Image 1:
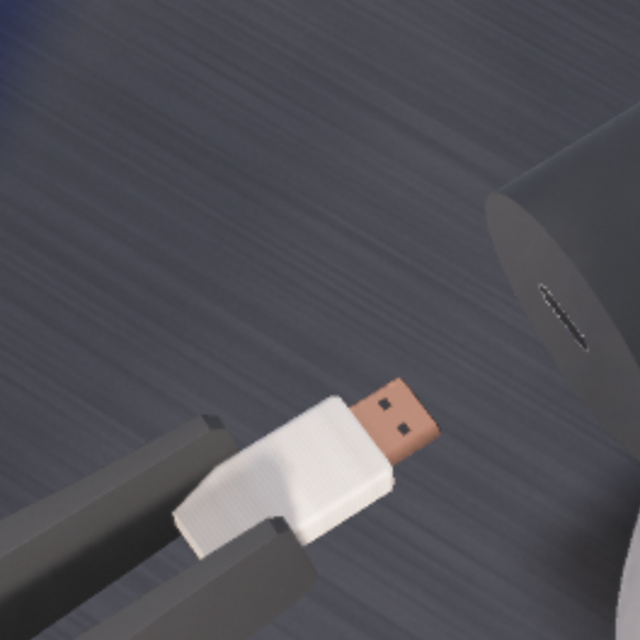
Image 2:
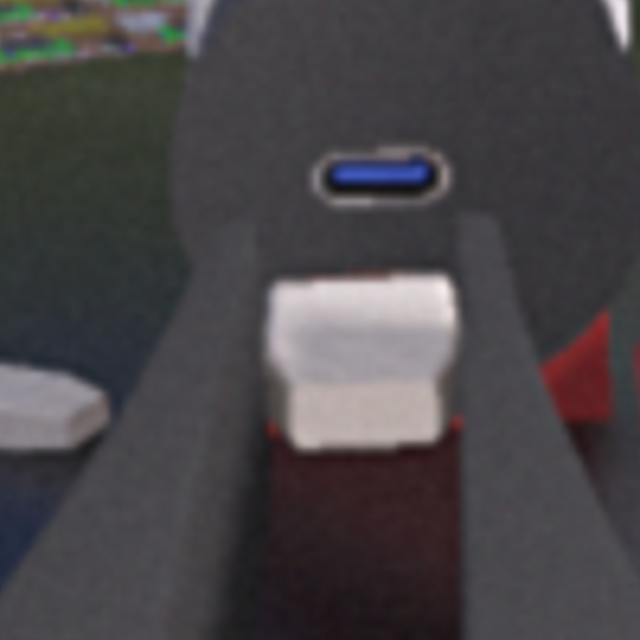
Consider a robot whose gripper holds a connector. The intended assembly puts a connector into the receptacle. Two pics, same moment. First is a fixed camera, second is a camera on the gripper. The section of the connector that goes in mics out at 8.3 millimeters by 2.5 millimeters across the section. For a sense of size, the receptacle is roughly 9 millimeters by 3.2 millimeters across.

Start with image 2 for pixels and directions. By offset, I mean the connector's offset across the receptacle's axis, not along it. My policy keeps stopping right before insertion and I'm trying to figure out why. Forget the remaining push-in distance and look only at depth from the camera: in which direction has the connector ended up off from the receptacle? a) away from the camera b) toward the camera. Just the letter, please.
a

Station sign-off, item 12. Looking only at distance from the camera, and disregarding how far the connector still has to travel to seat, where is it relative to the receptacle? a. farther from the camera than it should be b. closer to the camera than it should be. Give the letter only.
a

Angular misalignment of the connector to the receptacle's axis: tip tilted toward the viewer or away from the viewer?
Away

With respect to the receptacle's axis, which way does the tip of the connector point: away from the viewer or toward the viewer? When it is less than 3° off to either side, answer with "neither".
Away
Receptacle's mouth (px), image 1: (564, 317)
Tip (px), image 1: (420, 405)
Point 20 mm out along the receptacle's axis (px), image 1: (408, 417)
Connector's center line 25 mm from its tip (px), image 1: (218, 532)
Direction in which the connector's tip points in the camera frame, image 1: [0.77, -0.46, 0.45]
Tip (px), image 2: (359, 290)
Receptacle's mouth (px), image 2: (381, 177)
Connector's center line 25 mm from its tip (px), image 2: (363, 399)
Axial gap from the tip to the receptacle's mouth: 17.8 mm
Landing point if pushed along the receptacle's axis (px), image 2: (362, 210)
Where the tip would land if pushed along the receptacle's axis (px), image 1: (557, 317)
